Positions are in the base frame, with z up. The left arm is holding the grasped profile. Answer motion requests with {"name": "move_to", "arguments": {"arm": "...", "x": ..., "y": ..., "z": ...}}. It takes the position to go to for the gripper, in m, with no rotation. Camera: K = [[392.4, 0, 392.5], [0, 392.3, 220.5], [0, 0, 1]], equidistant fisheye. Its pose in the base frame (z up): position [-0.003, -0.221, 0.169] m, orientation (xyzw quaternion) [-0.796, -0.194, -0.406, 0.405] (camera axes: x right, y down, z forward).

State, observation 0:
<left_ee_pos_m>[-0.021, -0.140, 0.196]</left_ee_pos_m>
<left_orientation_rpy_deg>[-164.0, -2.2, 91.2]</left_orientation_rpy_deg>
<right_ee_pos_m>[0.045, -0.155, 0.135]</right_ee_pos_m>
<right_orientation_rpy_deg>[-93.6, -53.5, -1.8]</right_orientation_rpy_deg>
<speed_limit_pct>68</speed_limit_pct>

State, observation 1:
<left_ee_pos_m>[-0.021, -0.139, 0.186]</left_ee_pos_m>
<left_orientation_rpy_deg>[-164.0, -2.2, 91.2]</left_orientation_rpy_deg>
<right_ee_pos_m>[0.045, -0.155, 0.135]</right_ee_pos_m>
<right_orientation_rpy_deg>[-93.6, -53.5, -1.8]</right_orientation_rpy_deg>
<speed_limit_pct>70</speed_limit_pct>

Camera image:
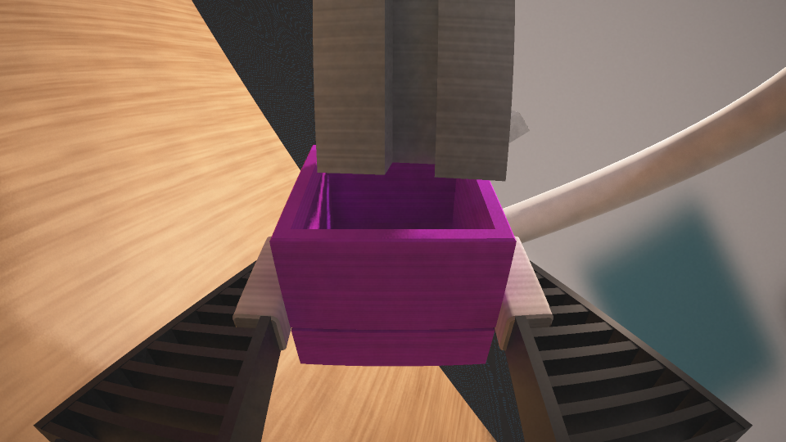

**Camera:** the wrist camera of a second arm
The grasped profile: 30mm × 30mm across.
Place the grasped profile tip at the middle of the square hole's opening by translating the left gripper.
{"name": "move_to", "arguments": {"arm": "left", "x": -0.020, "y": -0.140, "z": 0.179}}
